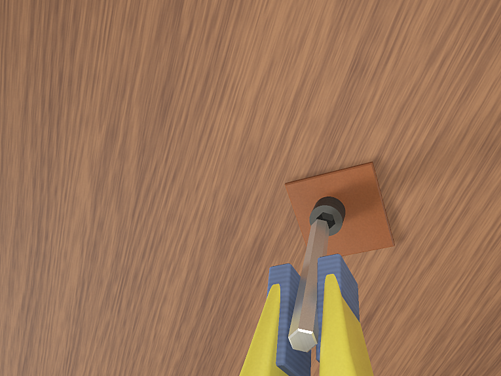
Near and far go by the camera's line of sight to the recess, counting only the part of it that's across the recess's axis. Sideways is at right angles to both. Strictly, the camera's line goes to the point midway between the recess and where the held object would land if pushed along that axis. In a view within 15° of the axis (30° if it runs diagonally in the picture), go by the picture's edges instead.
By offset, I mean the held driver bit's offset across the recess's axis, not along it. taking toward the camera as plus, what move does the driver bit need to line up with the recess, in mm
+2 mm
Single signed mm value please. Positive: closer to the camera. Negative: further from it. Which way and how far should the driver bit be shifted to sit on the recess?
2
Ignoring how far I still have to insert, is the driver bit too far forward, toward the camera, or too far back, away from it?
It's too far back.
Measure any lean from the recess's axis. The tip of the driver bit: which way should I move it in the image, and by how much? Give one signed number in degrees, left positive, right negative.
-5°
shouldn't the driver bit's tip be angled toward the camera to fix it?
yes
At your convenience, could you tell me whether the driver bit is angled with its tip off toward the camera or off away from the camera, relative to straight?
Away
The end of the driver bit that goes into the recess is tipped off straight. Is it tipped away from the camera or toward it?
away
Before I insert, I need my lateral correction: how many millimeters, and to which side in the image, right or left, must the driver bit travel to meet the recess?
1 mm, right
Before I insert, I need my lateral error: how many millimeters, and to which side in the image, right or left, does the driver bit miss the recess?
1 mm, left
